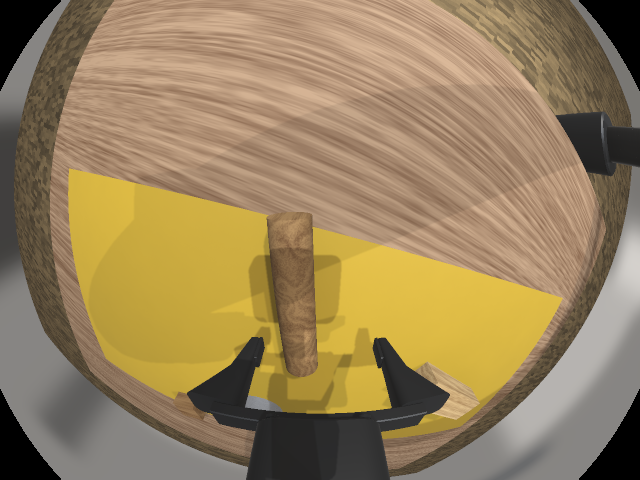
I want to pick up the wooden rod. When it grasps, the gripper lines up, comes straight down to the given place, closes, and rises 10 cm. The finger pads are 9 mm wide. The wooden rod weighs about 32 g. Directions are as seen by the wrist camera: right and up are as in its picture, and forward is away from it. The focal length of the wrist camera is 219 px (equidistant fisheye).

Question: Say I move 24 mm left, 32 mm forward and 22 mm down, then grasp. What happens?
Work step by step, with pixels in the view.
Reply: Open fingertips: (245, 346) and (329, 350)
Their height above the table: 8 mm
Way in: clear.
The fingers overlap it by 16 mm from their tips.
Width at the pads: 24 mm
Once gripped, the pads press on it head-on.
Weight: about 32 g
Center of mass: (295, 306), 44 mm horizontally from the middle of where it's gripped
The pads can hold that.
Answer: It's held firmly, and lifts cleanly.

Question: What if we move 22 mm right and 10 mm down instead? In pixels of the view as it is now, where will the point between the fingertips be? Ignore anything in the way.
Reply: (355, 358)

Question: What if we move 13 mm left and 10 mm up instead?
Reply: (295, 329)
